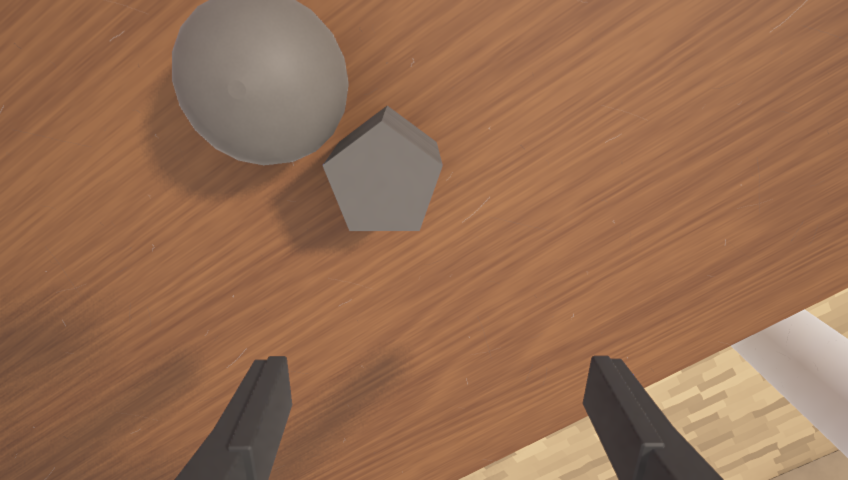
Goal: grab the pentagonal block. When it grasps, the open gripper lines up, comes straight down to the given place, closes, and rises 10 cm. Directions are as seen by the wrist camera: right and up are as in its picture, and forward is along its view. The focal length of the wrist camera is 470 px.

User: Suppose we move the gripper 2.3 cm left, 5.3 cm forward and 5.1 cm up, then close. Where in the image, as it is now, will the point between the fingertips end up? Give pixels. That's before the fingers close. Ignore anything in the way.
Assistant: [380, 223]

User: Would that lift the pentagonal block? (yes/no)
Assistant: yes
